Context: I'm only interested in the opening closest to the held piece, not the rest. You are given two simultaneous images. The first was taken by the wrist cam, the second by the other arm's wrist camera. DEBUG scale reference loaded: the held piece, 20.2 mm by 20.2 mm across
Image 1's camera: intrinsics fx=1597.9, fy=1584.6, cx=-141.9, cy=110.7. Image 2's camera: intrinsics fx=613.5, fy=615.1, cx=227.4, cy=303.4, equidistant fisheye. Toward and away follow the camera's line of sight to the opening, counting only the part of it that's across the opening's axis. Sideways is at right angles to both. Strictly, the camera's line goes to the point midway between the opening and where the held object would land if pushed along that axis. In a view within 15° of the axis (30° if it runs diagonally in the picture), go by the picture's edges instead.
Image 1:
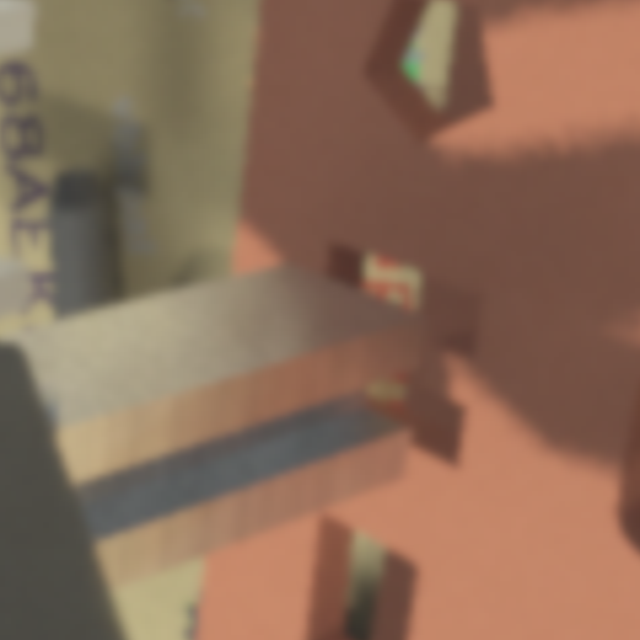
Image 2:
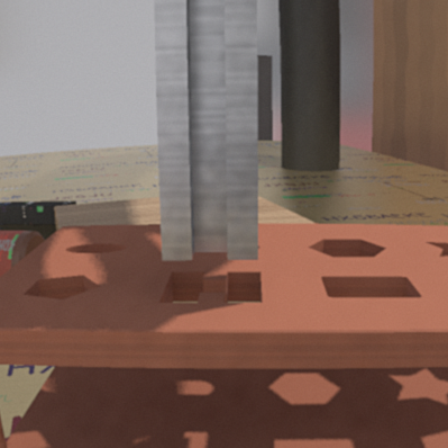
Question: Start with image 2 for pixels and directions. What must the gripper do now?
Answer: It's lined up and straight, so slide it straight in.
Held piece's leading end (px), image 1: [344, 367]
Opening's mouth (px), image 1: [392, 351]
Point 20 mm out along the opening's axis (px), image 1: [280, 386]
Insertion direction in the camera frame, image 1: [0.83, -0.12, 0.55]
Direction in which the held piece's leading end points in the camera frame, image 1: [0.83, -0.12, 0.55]
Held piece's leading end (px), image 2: [212, 247]
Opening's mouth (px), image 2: [213, 286]
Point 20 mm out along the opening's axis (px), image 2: [211, 200]
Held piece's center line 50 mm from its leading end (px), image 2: [208, 22]
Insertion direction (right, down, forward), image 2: [0.01, 0.94, 0.34]
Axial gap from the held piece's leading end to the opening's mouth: 9.0 mm
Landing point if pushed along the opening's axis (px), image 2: [213, 285]
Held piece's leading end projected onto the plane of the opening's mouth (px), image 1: [393, 351]
